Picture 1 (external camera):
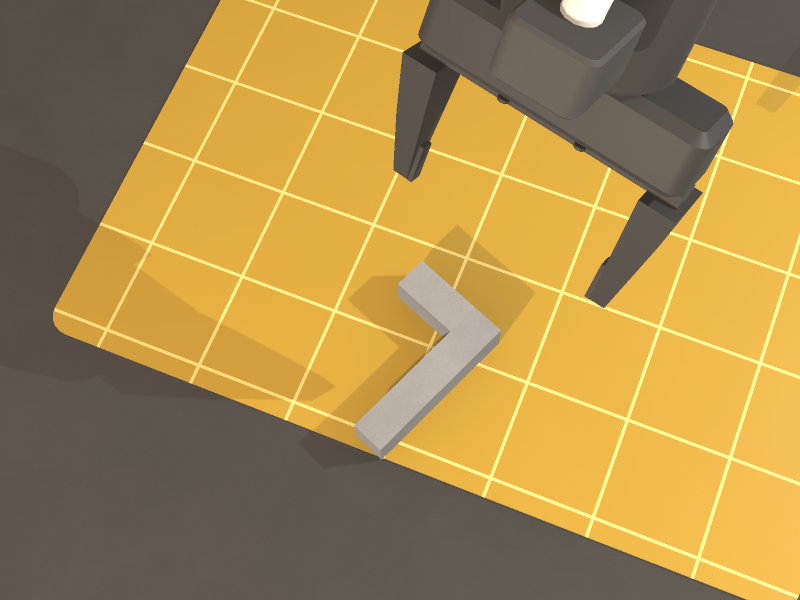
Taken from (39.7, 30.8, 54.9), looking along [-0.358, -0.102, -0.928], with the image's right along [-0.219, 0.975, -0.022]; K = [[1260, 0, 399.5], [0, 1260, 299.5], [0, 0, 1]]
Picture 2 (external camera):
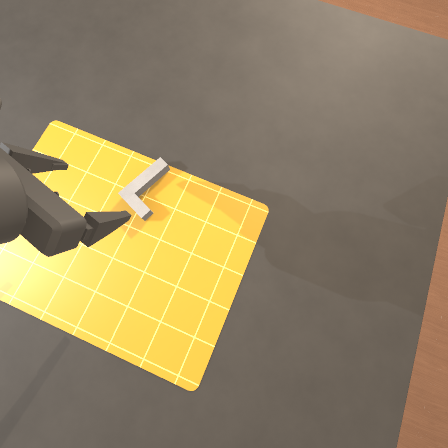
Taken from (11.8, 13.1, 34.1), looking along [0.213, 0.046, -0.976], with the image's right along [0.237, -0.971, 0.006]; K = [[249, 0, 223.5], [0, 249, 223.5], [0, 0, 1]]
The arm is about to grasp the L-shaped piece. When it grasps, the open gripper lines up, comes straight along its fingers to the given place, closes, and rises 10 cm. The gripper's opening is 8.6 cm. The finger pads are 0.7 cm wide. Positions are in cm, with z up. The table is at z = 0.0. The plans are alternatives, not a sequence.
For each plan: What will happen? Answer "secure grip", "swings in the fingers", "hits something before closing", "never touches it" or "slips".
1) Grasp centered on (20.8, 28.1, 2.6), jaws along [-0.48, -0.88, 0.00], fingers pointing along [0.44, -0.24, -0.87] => never touches it
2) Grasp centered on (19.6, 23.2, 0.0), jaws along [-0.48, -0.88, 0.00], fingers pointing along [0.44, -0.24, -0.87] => hits something before closing
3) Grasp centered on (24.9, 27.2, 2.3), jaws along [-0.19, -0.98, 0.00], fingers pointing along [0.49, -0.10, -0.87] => never touches it
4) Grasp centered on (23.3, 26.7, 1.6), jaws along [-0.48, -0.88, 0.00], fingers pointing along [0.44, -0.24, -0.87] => secure grip
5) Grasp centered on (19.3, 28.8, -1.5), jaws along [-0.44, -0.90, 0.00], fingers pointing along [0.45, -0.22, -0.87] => hits something before closing
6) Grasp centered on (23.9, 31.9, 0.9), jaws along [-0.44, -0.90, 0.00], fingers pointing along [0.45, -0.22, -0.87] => hits something before closing
